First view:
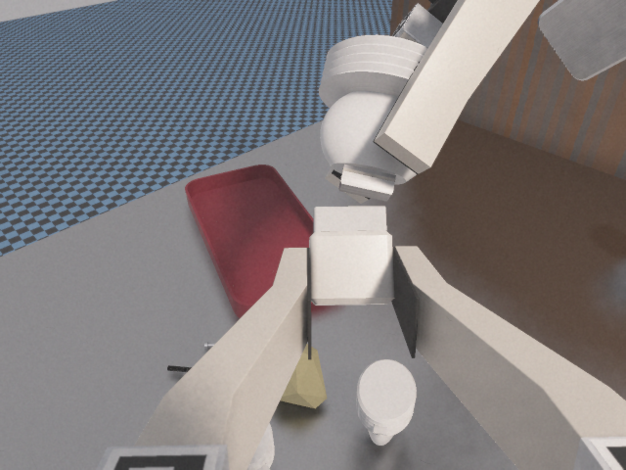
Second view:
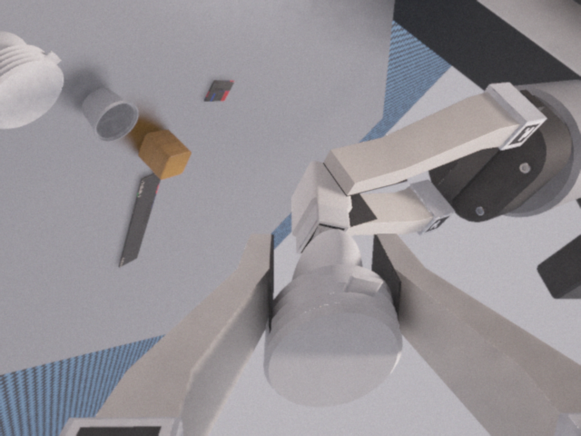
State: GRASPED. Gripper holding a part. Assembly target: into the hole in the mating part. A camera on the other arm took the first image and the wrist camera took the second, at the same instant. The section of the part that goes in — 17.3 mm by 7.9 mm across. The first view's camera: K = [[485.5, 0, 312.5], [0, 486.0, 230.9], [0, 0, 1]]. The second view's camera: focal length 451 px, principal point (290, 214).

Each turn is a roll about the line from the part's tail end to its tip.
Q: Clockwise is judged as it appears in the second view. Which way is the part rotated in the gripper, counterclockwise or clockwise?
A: clockwise
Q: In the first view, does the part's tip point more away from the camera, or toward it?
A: toward
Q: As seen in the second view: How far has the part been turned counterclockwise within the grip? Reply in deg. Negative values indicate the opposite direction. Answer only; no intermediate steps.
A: -17.0
